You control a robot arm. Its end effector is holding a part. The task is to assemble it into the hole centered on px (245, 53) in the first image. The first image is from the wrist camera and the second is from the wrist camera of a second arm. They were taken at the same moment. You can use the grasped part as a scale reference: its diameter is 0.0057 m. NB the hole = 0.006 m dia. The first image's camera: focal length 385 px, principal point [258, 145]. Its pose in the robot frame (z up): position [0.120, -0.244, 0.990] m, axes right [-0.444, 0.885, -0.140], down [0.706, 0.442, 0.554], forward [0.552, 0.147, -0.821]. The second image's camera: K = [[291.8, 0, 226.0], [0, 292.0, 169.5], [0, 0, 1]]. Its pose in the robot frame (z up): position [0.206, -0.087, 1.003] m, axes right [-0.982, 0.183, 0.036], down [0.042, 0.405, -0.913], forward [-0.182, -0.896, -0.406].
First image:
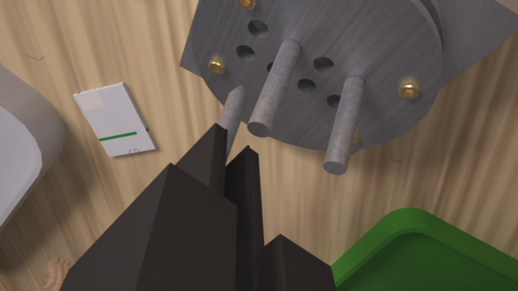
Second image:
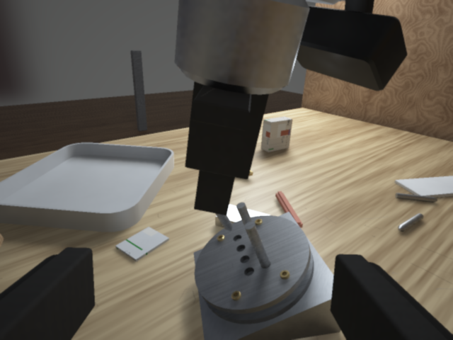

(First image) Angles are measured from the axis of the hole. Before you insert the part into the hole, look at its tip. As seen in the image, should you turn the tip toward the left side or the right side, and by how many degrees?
The right side, 4 degrees
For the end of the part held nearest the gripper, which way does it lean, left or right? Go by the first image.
right
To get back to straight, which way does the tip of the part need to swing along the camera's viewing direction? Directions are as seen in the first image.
Away from the camera
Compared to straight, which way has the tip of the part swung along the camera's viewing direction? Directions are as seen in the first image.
Toward the camera
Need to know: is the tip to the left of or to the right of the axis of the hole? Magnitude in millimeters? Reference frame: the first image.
Right, 3.4 mm
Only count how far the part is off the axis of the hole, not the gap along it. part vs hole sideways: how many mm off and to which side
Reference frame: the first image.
3.4 mm, right
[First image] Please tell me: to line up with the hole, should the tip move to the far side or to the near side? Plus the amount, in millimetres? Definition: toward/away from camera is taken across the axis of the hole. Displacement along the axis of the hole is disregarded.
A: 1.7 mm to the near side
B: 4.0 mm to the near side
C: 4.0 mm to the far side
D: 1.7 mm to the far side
A
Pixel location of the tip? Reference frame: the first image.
[242, 87]
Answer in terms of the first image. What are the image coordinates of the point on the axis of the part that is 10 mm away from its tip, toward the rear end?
[231, 116]
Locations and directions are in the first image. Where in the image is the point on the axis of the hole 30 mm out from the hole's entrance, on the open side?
[207, 130]
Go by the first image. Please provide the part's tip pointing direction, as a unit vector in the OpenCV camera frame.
[0.27, -0.84, 0.46]
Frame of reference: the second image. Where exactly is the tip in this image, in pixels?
[230, 229]
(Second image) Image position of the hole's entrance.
[237, 238]
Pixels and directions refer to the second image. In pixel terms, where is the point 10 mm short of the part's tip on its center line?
[224, 219]
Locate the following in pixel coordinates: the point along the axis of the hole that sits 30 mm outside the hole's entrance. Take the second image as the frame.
[221, 203]
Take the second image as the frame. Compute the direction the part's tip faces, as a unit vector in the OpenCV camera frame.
[0.41, 0.76, 0.50]
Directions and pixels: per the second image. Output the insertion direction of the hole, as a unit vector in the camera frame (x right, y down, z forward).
[0.35, 0.83, 0.44]
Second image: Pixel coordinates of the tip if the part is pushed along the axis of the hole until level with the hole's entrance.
[236, 242]
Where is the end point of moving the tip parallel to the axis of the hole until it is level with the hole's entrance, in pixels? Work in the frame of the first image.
[254, 62]
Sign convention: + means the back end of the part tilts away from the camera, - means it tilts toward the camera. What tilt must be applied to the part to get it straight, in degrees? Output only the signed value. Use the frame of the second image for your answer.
+4
